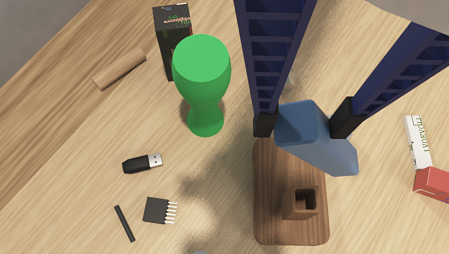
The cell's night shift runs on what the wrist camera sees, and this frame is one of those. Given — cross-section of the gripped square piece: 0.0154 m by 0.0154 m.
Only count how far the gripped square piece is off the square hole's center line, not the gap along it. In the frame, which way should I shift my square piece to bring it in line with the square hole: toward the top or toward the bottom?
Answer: bottom
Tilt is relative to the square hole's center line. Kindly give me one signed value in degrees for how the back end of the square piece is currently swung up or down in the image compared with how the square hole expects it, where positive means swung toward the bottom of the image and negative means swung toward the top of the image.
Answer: +5°
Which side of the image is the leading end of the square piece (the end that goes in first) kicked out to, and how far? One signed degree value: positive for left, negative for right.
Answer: -29°
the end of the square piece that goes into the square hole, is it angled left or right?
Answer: right
